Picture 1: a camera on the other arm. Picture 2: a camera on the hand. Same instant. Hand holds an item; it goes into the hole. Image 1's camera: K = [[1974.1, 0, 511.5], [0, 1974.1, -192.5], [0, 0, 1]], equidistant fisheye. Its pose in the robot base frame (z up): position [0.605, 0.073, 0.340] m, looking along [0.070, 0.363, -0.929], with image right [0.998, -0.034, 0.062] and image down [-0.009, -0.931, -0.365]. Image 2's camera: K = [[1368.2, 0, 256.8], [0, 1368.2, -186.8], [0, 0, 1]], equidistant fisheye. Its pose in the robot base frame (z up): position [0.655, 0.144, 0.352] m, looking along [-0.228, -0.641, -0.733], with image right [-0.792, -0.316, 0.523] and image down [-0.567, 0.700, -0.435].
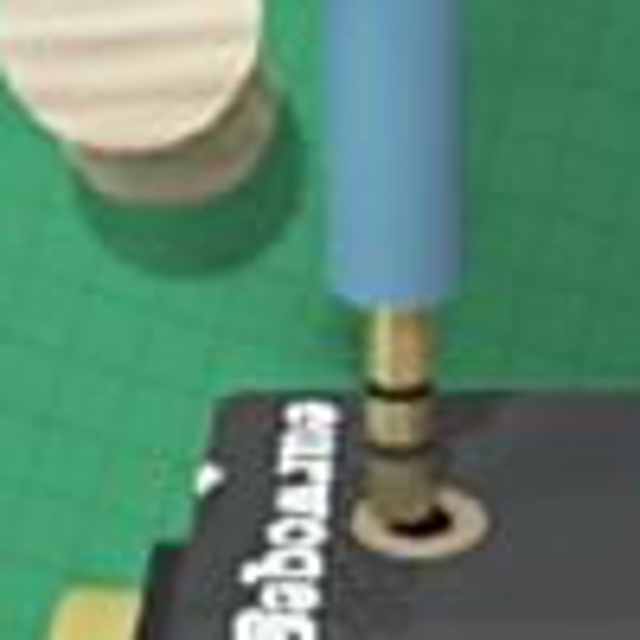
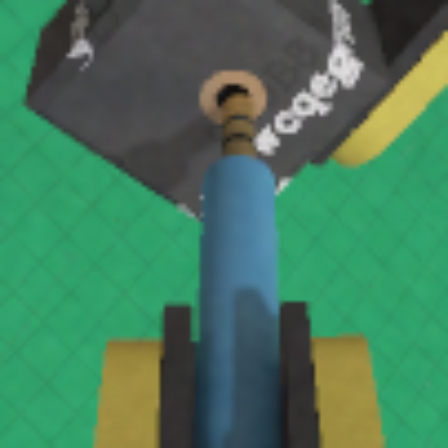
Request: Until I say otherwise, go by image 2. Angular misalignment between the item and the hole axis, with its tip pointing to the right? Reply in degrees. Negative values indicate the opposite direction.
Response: 1
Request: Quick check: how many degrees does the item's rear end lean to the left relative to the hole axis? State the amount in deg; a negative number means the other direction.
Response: 1
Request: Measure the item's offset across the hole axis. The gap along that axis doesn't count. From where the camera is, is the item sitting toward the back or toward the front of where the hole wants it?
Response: back
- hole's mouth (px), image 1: (419, 521)
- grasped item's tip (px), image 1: (400, 513)
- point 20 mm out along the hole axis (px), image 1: (414, 183)
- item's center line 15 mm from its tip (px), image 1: (396, 261)
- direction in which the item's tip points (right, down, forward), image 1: [-0.01, 0.98, 0.18]
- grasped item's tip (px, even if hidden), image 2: (239, 106)
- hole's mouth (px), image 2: (233, 98)
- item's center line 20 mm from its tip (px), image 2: (238, 221)
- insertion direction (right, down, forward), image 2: [-0.03, -0.34, 0.94]
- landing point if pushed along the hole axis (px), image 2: (239, 104)
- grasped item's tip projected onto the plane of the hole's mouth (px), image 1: (401, 519)
